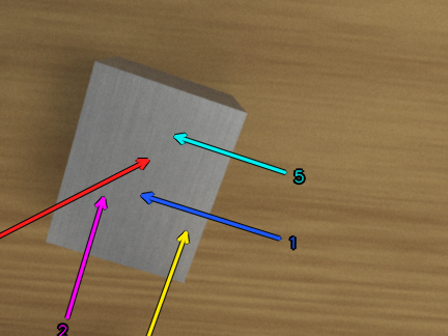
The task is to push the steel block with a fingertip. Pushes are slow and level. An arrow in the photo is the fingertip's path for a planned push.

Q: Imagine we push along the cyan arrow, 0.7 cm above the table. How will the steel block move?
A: It slides, and turns counterclockwise by about 25° (seen from above).
